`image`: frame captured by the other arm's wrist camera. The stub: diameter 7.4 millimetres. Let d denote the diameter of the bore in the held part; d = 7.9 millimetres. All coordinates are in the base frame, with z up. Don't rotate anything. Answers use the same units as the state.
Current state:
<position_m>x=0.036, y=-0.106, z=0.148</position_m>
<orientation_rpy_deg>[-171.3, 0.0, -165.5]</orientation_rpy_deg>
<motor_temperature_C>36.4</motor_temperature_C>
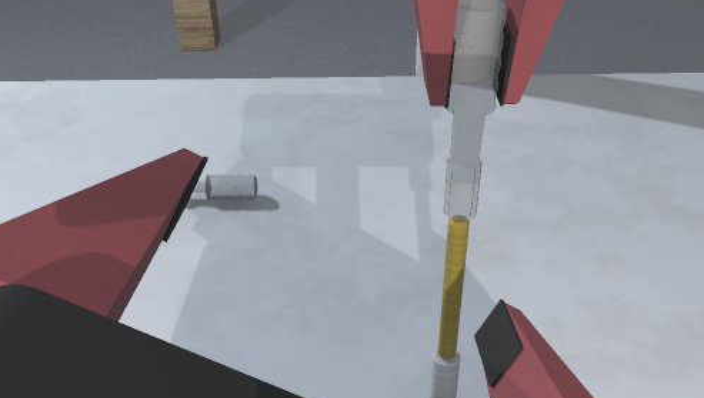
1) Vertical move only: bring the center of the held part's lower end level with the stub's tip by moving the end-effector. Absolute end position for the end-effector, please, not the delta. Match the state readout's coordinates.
x=0.036, y=-0.106, z=0.145
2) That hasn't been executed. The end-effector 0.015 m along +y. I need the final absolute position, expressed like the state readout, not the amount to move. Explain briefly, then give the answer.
Now at x=0.036, y=-0.106, z=0.148
Move by x=0.000, y=0.015, z=0.000
x: 0.036 + 0.000 = 0.036
y: -0.106 + 0.015 = -0.091
z: 0.148 + 0.000 = 0.148
=> x=0.036, y=-0.091, z=0.148
